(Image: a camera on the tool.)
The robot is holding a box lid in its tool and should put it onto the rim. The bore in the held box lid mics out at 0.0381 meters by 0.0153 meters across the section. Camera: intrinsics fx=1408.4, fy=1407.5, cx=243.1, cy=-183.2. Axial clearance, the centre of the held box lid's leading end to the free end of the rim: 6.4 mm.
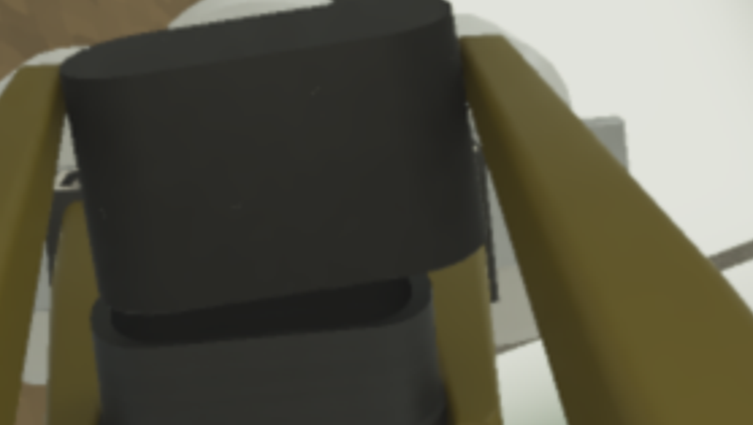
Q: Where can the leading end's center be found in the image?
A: [292, 259]

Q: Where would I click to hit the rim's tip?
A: [260, 298]

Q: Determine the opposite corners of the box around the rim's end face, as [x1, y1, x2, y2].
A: [90, 253, 432, 348]

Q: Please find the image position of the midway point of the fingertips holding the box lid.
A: [262, 65]

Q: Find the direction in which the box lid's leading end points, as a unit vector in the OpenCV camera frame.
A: [0.16, 0.98, 0.08]

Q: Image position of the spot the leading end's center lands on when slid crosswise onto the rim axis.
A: [255, 245]

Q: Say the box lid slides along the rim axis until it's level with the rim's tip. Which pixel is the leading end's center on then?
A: [297, 313]

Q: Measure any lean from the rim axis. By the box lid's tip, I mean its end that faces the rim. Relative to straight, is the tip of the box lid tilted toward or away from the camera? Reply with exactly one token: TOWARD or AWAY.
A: TOWARD

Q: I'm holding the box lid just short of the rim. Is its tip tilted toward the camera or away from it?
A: Toward the camera.

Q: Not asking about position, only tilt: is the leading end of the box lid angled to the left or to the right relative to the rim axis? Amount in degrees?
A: right, 4°

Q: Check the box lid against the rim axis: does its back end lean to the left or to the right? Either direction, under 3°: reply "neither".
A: left

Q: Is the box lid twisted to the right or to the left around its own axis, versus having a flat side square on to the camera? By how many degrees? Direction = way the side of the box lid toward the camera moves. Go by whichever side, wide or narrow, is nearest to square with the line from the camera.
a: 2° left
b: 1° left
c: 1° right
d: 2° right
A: a

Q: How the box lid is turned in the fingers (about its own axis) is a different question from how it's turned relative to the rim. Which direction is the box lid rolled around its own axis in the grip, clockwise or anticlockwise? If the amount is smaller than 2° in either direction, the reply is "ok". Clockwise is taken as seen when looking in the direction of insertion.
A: ok

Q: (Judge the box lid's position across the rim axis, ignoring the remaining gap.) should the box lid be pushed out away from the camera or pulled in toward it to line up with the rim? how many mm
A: pushed out away from the camera, 3 mm

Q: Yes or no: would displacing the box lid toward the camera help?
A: No

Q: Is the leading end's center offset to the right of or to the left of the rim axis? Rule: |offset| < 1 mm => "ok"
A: right
